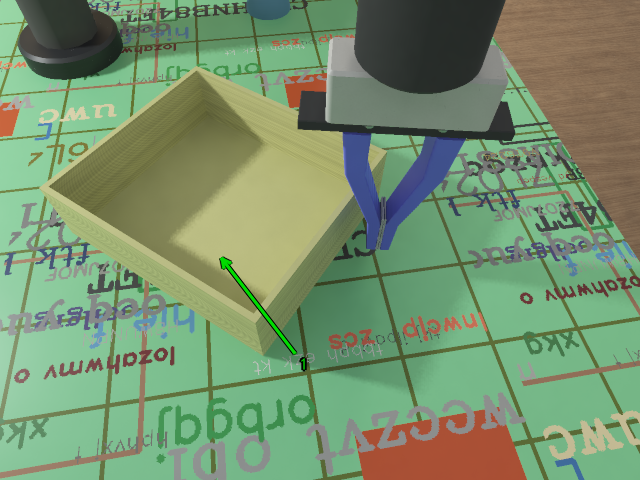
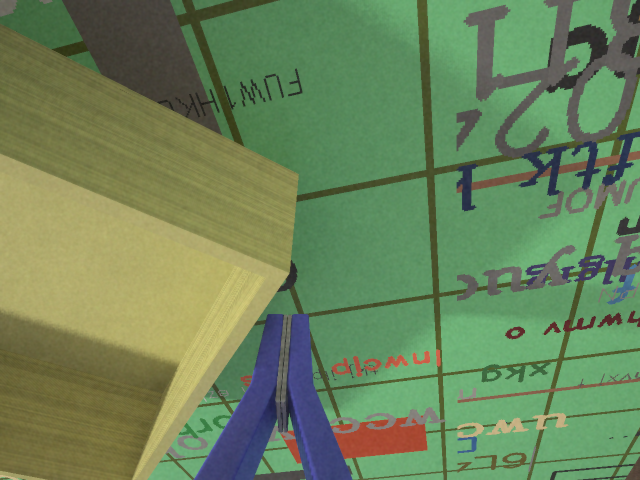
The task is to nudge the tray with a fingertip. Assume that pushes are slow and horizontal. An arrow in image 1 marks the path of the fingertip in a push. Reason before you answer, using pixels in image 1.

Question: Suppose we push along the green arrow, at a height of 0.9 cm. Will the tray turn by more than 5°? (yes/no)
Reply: Center of mass: [227, 200]
Path: [294, 352] to [222, 258]
Looking along the push, its line passes 2.7 cm left of the center of mass.
Pushing on the left turns it clockwise.
Answer: yes
